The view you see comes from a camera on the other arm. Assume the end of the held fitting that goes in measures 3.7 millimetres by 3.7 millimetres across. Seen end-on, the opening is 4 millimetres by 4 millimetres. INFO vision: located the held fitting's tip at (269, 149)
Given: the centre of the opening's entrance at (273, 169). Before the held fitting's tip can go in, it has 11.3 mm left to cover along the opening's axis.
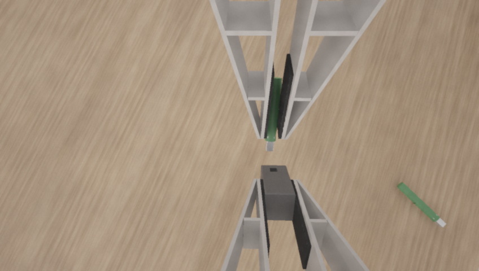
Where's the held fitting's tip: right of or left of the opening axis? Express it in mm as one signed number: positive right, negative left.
-3
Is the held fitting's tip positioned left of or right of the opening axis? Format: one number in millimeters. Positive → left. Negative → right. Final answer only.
3
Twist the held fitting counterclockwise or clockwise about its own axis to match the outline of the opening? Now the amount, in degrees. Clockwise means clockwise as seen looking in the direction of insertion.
Hard to tell from this view: somewhere between 32 degrees clockwise and 36 degrees counterclockwise. A closer look or another angle would help.
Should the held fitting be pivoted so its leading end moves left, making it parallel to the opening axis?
no
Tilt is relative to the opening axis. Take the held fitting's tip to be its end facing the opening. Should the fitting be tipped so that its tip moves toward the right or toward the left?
Its tip should move toward the right.
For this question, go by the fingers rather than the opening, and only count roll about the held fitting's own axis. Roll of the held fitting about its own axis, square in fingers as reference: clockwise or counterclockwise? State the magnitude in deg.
Unclear from this view: probably between 30 degrees clockwise and 38 degrees counterclockwise. I'd look again from closer, or from another side.
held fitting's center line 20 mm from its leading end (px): (272, 114)
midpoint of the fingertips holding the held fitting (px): (271, 128)
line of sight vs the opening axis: 60 degrees
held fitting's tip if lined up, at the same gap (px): (274, 151)
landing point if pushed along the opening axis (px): (268, 167)
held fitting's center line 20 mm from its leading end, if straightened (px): (271, 114)
